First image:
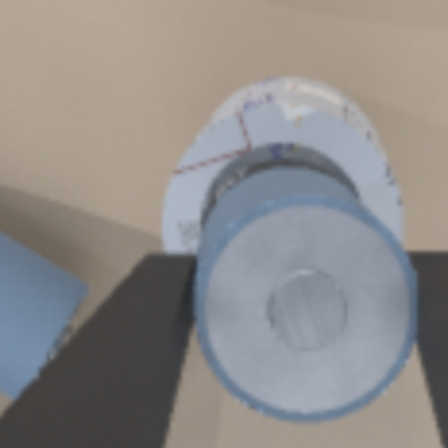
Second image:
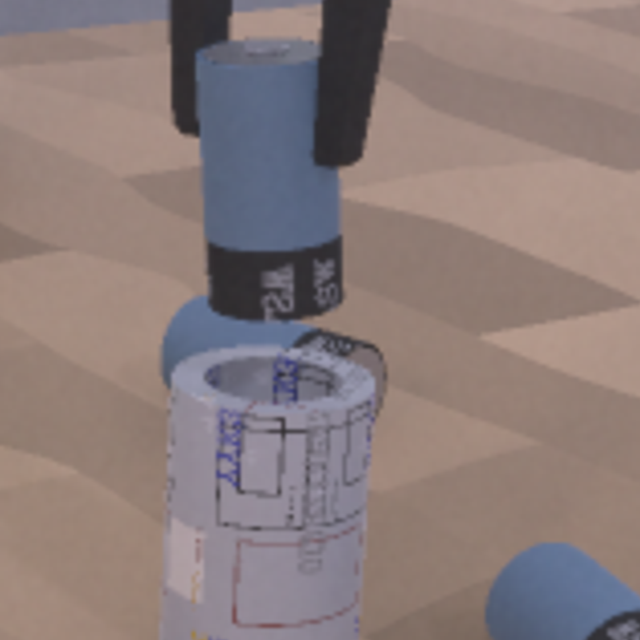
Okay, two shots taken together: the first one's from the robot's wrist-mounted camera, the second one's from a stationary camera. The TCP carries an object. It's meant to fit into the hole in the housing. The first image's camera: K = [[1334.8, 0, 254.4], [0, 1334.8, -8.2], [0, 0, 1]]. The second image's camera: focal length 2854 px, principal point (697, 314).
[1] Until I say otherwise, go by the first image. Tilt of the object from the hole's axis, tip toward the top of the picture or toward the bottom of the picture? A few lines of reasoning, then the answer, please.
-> Tip at (283, 244)
50 mm back along its center line: (307, 308)
If it were straight, that would be at (274, 333)
The difference has a component of 24.3 px toward the top of the picture
At about 8.73 px/mm, that's 24.3 / 8.73 = 2.8 mm
Its tail end leans asin(2.8 / 50) = 3° that way, so its tip points toward the bottom of the picture
=> Down
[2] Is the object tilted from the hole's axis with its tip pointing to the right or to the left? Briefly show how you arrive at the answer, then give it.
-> Tip at (283, 244)
50 mm back along its center line: (307, 308)
If it were straight, that would be at (274, 333)
The difference has a component of 33.3 px to the right
At about 8.76 px/mm, that's 33.3 / 8.76 = 3.8 mm
Its tail end leans asin(3.8 / 50) = 4° that way, so its tip points to the left
=> Left
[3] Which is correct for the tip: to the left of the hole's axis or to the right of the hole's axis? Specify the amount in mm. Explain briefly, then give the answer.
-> Tip at (283, 244), hole at (282, 225)
Gap along the axis ≈ 15.7 mm
Pushed straight in, it lands at (285, 225)
Its miss has a component of 3.1 px to the right
Scale that way ≈ 6.12 px/mm
Offset = 3.1 / 6.12 = 0.5 mm
=> Right, 0.5 mm
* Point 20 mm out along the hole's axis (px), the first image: (279, 250)
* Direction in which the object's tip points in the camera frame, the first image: [-0.03, 0.04, 1.00]
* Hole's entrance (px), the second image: (274, 379)
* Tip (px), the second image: (276, 302)
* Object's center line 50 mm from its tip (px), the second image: (265, 51)
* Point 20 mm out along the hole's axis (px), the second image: (279, 282)
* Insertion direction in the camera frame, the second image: [-0.10, 0.95, 0.30]
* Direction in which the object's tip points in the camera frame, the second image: [0.00, 0.95, 0.31]
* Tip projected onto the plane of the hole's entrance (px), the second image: (272, 378)
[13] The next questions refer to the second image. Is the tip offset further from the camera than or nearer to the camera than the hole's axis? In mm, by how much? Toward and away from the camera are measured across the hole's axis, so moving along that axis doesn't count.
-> Further, 0.3 mm
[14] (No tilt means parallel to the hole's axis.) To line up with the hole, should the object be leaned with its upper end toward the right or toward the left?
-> Its upper end should be leaned toward the right.
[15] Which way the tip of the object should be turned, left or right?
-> It should be turned to the left.
